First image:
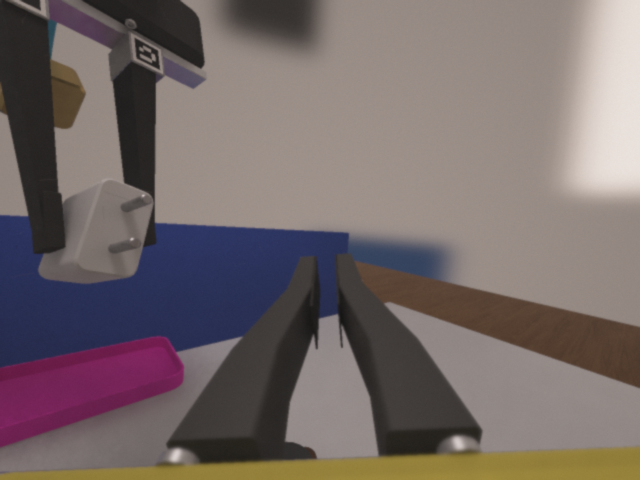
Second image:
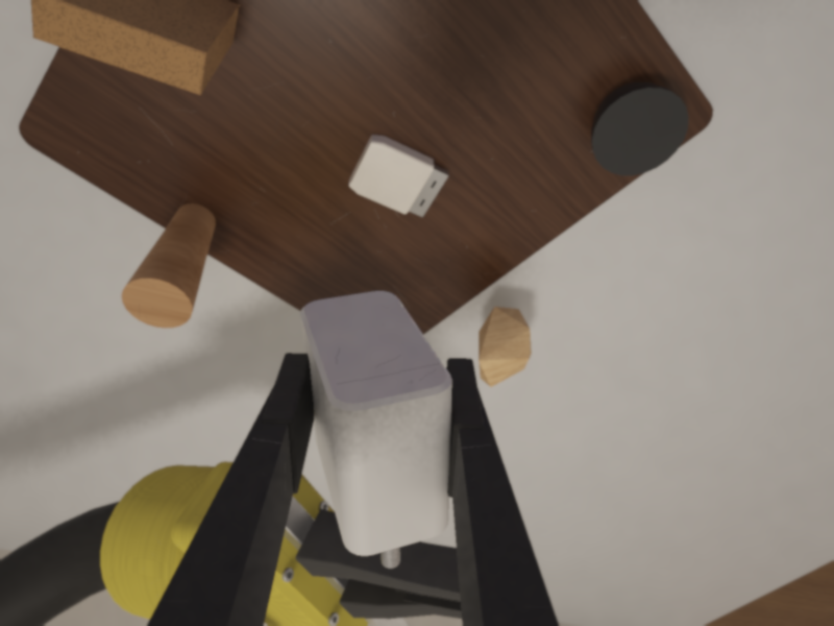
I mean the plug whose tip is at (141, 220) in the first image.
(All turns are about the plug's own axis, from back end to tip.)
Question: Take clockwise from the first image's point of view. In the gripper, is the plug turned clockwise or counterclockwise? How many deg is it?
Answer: clockwise, 18 degrees
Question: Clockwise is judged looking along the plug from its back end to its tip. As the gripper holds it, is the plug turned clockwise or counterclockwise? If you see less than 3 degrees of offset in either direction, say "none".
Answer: counterclockwise
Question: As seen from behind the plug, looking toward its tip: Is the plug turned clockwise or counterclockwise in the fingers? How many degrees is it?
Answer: counterclockwise, 18 degrees
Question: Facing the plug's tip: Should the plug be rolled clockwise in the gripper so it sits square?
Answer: no
